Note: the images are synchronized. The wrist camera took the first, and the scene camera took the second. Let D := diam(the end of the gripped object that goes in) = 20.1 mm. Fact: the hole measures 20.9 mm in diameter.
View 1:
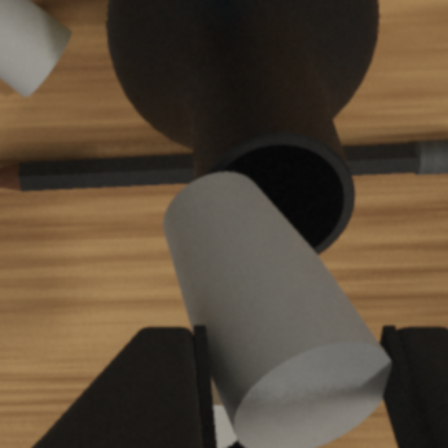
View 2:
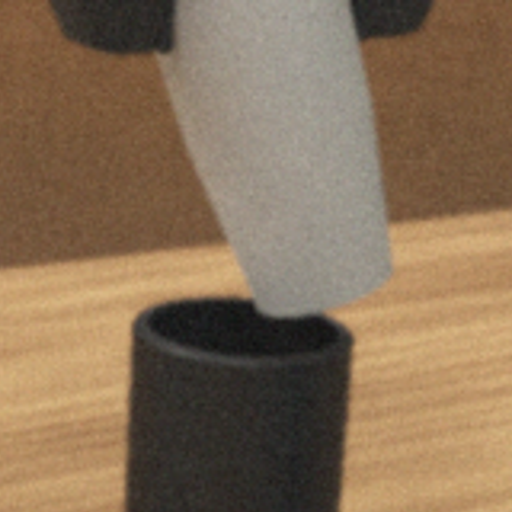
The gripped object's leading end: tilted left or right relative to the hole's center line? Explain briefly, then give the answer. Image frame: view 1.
Leading end at [212, 214]
30 mm back along its center line: [290, 358]
If it were straight, that would be at [223, 339]
The difference has a component of 63.7 px right
At about 7.89 px/mm, that's 63.7 / 7.89 = 8.1 mm
Its back end leans asin(8.1 / 30) = 16° that way, so its leading end points left
Answer: left

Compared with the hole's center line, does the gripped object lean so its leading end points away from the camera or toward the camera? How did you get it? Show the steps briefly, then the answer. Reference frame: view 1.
Leading end at [212, 214]
30 mm back along its center line: [290, 358]
If it were straight, that would be at [223, 339]
The difference has a component of 36.9 px away from the camera
At about 6.01 px/mm, that's 36.9 / 6.01 = 6.1 mm
Its back end leans asin(6.1 / 30) = 12° that way, so its leading end points toward the camera
Answer: toward

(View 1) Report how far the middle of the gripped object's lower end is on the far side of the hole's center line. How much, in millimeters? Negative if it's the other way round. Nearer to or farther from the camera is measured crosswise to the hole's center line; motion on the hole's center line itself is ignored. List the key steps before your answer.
View 1: leading end at [212, 214], hole at [275, 205]
View 2: leading end at [325, 287], hole at [243, 327]
Let g be the gap along the axis, d the offset away from view 1's camera, and s the offset to the right in view 1
s ≈ -9.7 mm
In view 1 it looks -0.7 mm out along the axis: 0.53 g + 0.85 d + 0.05 s = -0.7
In view 2 it looks 5.0 mm out along the axis: 0.96 g + 0.2 d - 0.2 s = 5.0
Solving: g = 3.7 mm, d = -2.6 mm
Answer: -2.6
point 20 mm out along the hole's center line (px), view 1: [290, 280]
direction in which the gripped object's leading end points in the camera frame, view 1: [-0.29, -0.70, 0.66]
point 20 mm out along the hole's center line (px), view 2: [255, 142]
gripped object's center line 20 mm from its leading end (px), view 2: [275, 111]
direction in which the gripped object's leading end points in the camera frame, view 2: [0.25, 0.84, 0.48]
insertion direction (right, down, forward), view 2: [-0.09, 0.89, 0.45]
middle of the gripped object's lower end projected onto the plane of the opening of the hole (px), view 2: [322, 319]
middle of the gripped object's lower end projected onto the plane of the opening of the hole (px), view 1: [210, 201]

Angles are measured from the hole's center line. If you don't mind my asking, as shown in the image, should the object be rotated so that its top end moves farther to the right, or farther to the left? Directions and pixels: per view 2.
Its top end should move 20° farther to the right.

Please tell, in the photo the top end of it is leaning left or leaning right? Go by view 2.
left
